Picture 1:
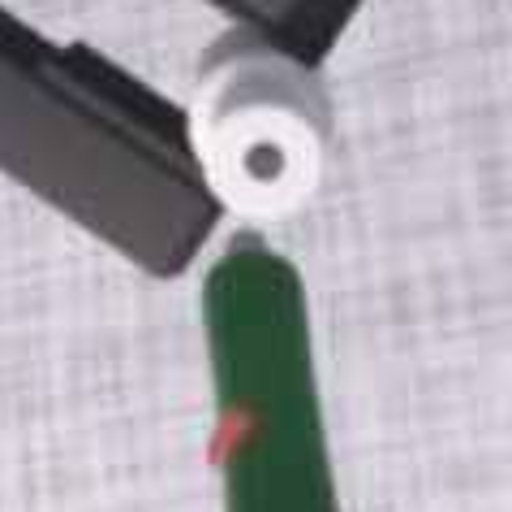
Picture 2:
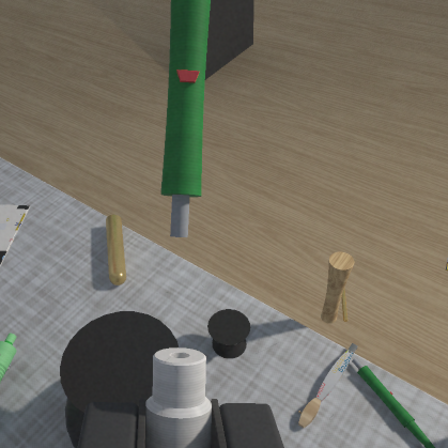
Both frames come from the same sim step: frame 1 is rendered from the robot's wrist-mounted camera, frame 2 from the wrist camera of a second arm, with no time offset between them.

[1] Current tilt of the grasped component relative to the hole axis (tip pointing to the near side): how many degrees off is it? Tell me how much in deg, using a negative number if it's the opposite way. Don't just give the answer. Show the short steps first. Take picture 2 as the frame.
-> Tip at [178, 237]
30 mm back along its center line: [186, 92]
If it were straight, that would be at [181, 89]
The difference has a component of 2.3 px to the far side
At about 1.0 px/mm, that's 2.3 / 1.0 = 2.3 mm
Its rear end leans asin(2.3 / 30) = 4° that way, so its tip points to the near side
So: +4
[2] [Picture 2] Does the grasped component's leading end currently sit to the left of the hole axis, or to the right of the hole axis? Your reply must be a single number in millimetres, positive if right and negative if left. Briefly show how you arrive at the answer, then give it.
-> Tip at [178, 237], hole at [179, 355]
Gap along the axis ≈ 26.4 mm
Pushed straight in, it lands at [176, 359]
Its miss has a component of 2.7 px left
Scale that way ≈ 4.6 px/mm
Offset = 2.7 / 4.6 = 0.6 mm
So: -0.6
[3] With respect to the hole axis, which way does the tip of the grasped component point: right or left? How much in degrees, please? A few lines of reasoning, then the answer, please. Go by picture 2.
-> Tip at [178, 237]
30 mm back along its center line: [186, 92]
If it were straight, that would be at [181, 89]
The difference has a component of 4.7 px right
At about 4.88 px/mm, that's 4.7 / 4.88 = 1.0 mm
Its rear end leans asin(1.0 / 30) = 2° that way, so its tip points left
So: Left, 2°
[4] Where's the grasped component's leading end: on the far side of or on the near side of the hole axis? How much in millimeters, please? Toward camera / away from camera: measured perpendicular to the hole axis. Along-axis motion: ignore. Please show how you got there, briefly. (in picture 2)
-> Picture 2: tip at [178, 237], hole at [179, 355]
Picture 1: tip at [245, 246], hole at [265, 162]
Let g be the gap along the axis, d the offset away from picture 2's camera, and s the offset to the right in picture 2
s ≈ -0.6 mm
In picture 2 it looks 24.1 mm out along the axis: 0.95 g + 0.31 d = 24.1
In picture 1 it looks -2.2 mm across the axis (right is positive): 0.78 d - 0.63 s = -2.2
Solving: g = 26.4 mm, d = -3.3 mm
So: Near side, 3.3 mm
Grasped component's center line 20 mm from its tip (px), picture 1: [262, 368]
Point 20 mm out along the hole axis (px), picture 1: [271, 242]
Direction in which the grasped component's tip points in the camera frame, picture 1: [-0.02, -0.35, 0.94]
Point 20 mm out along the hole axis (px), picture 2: [181, 265]
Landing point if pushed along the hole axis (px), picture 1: [241, 139]
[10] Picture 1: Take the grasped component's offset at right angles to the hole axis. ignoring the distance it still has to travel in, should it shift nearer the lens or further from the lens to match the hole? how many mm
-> further from the lens, 2.5 mm
